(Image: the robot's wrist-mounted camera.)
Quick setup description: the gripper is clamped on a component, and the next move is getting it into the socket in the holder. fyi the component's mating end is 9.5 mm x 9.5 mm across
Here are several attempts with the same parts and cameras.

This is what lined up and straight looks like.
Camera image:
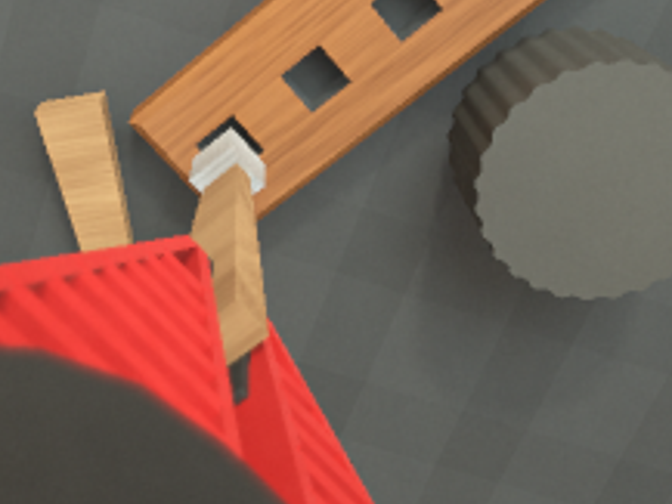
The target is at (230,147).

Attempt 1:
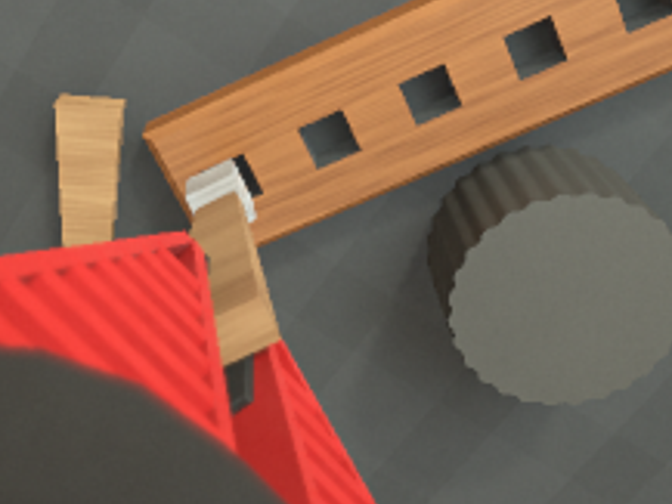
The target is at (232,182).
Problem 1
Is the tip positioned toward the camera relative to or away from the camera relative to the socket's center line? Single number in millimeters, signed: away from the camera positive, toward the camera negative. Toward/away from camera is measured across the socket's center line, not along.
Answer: -2.7

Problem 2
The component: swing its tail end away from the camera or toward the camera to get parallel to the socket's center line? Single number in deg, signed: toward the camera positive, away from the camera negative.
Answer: -7
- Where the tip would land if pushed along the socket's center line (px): (222,169)
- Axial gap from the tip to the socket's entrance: 10.7 mm

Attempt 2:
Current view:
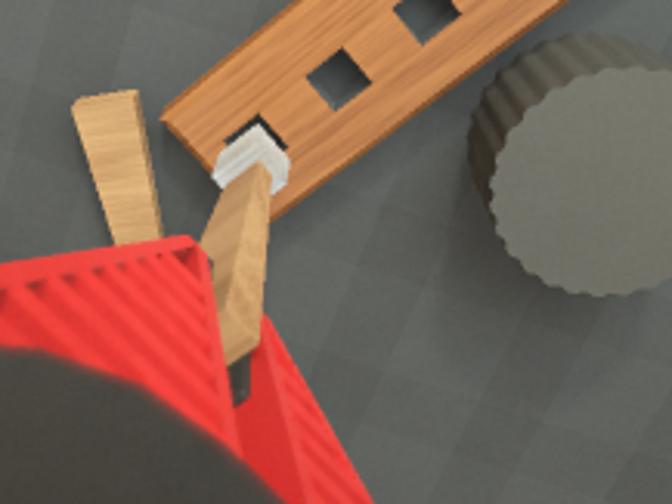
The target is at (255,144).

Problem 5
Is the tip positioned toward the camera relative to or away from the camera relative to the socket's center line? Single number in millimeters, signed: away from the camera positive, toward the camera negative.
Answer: -3.5

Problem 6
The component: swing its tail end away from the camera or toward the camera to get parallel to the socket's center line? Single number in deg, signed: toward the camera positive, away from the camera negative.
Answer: 1
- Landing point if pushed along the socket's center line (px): (258,128)
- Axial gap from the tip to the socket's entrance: 15.3 mm

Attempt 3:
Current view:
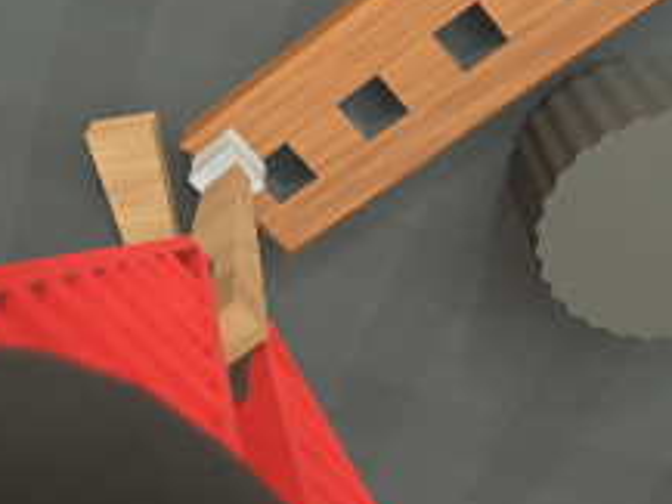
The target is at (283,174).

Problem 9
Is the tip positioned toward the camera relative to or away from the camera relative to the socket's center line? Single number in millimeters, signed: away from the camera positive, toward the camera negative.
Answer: -2.5

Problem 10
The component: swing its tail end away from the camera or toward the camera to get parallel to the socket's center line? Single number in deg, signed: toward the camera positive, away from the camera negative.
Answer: -7
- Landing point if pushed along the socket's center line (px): (229,155)
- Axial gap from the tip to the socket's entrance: 1.7 mm

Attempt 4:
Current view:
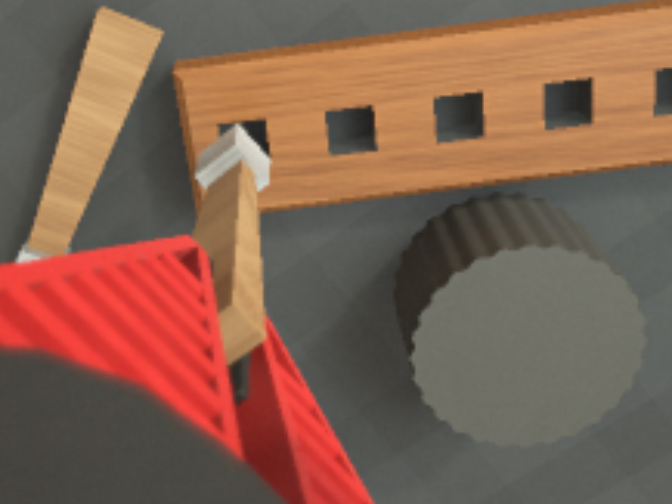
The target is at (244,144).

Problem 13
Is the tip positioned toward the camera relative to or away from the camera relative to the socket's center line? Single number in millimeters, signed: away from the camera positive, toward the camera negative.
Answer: -1.9

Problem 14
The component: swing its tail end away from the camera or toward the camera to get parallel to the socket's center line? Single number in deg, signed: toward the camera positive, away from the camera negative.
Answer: 1
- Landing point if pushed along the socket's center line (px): (236,134)
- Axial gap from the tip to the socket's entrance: 12.1 mm

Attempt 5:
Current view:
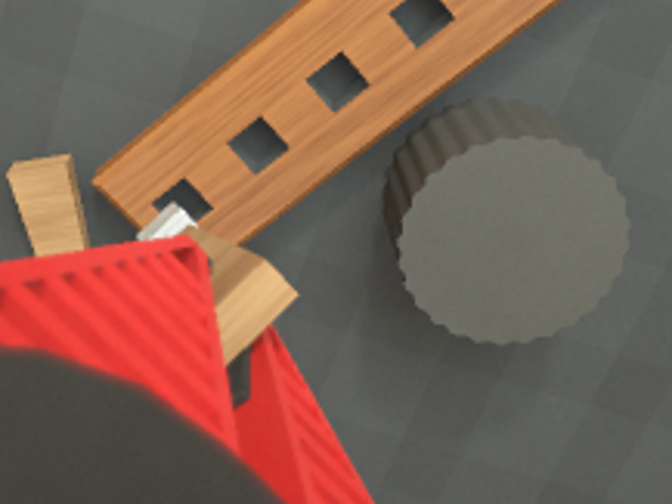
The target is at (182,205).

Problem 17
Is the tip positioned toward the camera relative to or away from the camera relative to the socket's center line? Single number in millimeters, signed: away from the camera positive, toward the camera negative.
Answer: -4.1

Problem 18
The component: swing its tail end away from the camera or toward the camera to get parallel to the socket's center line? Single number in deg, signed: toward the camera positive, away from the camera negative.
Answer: -19
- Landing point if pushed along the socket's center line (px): (181,188)
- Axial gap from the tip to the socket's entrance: 24.2 mm

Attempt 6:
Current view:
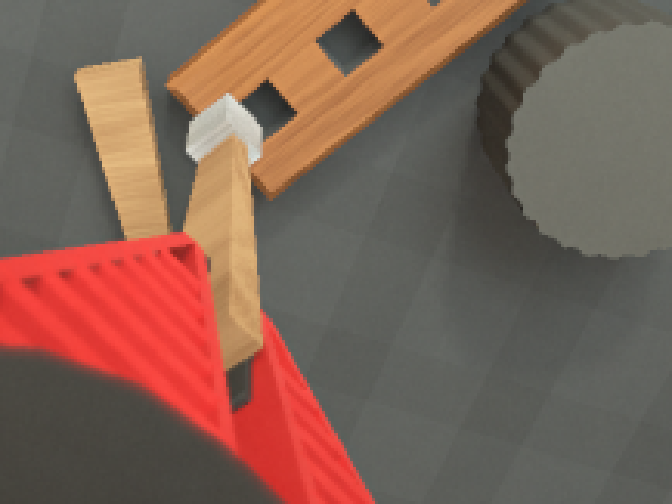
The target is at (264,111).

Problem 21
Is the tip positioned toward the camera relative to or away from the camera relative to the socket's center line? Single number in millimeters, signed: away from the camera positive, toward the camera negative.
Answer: -1.8

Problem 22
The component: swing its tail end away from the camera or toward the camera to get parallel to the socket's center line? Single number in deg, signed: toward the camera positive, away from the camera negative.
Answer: 8
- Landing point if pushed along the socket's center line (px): (228,101)
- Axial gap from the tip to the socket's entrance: 14.4 mm

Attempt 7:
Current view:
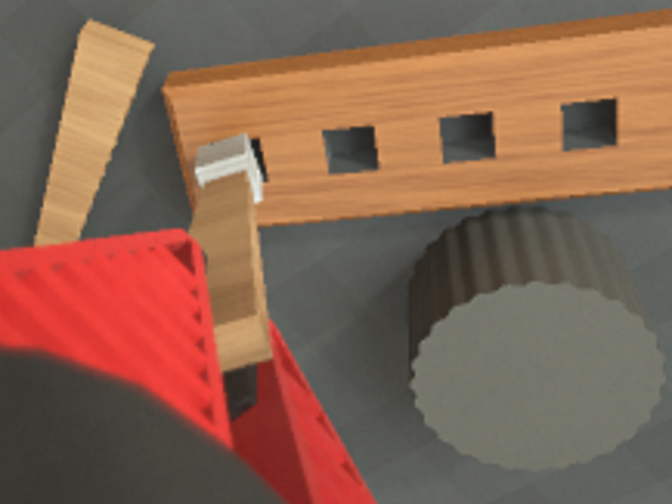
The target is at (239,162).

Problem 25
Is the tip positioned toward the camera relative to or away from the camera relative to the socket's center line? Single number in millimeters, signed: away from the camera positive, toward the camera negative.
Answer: -1.5

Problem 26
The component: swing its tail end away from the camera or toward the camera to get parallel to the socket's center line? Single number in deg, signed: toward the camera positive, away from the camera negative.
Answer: -9
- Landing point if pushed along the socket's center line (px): (232,153)
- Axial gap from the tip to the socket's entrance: 3.2 mm
